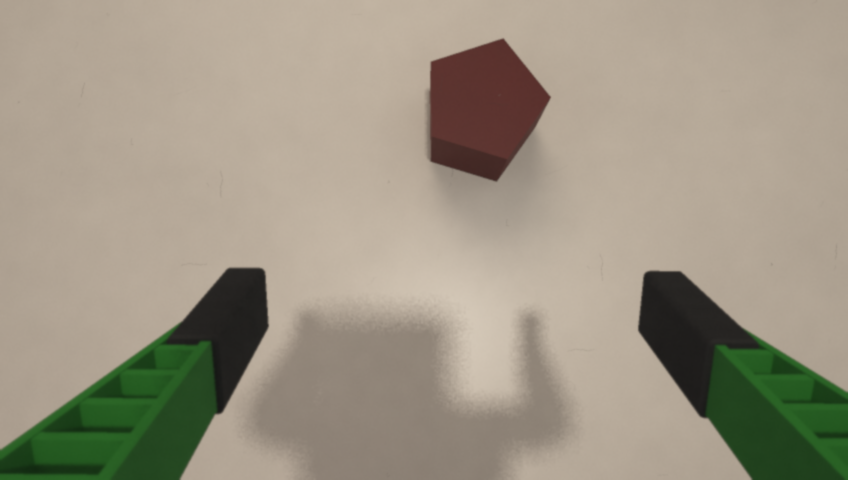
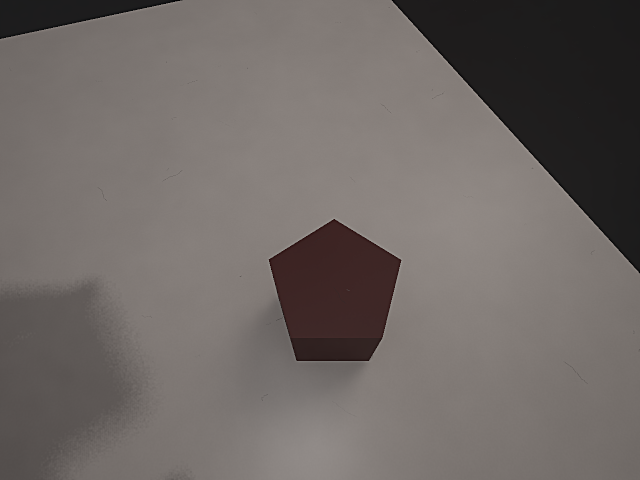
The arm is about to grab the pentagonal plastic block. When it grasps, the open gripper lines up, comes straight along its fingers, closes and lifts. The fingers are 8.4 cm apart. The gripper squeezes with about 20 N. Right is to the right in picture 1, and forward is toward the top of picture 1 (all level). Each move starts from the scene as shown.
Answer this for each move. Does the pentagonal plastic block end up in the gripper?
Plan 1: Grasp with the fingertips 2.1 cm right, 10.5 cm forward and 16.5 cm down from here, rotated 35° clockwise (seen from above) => Yes
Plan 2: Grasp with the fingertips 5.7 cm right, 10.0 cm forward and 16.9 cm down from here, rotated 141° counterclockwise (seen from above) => No
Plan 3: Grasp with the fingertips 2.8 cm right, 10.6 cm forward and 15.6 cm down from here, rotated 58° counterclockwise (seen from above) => Yes
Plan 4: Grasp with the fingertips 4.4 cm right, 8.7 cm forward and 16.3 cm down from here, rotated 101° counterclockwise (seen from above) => No
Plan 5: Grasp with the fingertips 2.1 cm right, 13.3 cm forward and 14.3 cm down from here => No
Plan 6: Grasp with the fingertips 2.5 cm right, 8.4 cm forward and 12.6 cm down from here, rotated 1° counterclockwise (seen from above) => No
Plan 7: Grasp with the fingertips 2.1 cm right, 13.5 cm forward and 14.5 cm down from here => No
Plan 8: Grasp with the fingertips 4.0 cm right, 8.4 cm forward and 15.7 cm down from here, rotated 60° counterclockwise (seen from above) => Yes
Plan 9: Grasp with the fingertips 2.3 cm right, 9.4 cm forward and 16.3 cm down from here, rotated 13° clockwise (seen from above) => Yes
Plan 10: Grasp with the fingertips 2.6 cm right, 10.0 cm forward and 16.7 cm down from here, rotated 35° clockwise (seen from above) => Yes
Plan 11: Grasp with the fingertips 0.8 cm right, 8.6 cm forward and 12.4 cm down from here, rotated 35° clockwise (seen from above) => No
